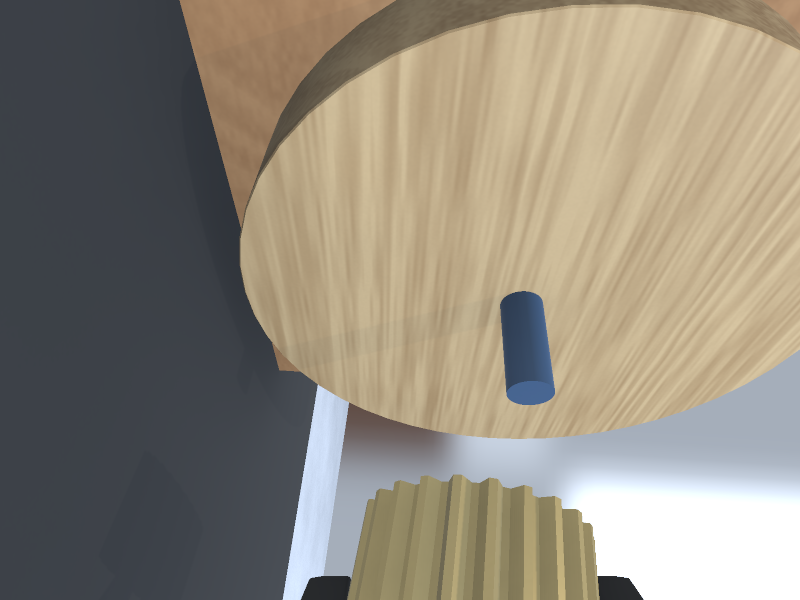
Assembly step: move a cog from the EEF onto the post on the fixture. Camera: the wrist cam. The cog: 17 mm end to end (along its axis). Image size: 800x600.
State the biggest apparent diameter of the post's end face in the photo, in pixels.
49 px
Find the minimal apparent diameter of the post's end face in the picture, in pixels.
24 px
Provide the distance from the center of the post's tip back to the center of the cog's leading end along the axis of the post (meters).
0.0340 m
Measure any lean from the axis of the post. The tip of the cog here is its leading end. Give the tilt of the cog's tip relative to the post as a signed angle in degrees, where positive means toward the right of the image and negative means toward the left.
+5°
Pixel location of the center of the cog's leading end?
(476, 528)
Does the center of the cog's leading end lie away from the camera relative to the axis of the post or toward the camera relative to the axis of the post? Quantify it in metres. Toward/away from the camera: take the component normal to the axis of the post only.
Toward, 0.0147 m
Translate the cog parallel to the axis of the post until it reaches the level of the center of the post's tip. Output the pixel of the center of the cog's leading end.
(471, 360)
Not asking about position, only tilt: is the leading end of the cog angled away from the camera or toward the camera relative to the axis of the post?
Away
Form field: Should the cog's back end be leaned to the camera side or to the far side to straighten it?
The back end should be leaned 5° to the far side.
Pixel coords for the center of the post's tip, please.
(530, 393)
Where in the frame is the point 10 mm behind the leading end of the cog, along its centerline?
(472, 591)
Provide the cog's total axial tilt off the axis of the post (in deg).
7 deg
